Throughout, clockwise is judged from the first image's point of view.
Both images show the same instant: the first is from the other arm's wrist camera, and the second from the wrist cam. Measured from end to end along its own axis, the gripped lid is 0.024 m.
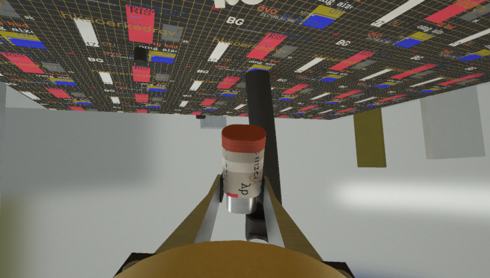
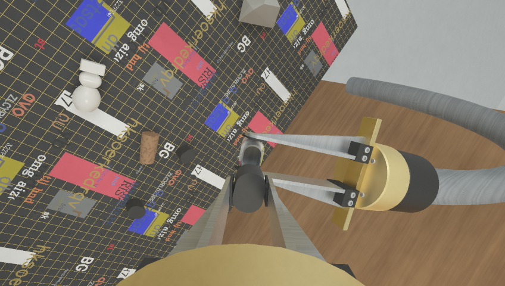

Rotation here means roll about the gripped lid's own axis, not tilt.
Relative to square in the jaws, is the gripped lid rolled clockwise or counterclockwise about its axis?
Counterclockwise
